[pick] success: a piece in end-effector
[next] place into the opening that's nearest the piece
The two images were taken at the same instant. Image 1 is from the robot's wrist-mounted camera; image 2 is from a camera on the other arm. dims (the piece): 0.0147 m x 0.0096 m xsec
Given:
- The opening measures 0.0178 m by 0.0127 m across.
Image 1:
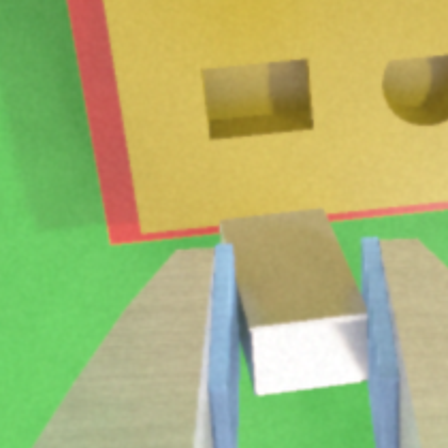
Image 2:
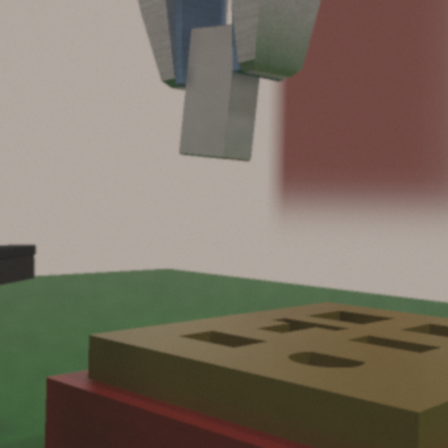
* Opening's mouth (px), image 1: [258, 99]
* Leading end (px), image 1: [272, 243]
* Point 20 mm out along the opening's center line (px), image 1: [264, 149]
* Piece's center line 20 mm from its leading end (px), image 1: [297, 313]
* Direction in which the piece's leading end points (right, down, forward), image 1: [-0.17, -0.51, 0.84]
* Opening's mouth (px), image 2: [222, 338]
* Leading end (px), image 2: [214, 158]
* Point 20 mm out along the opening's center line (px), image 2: [224, 255]
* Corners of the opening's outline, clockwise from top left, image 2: [177, 336], [212, 330], [268, 341], [233, 347]
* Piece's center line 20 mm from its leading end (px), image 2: [223, 74]
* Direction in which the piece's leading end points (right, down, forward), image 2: [-0.10, 0.99, 0.04]
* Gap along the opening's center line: 43.2 mm
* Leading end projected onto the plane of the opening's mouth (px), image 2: [210, 340]
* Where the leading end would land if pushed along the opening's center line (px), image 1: [258, 122]
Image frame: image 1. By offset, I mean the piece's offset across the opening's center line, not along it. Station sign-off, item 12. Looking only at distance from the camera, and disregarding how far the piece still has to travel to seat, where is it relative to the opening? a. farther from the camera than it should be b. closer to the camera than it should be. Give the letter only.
a
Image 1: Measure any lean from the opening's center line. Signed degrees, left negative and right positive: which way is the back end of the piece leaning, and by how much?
+6°
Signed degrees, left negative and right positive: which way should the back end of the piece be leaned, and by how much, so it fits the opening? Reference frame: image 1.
-6°
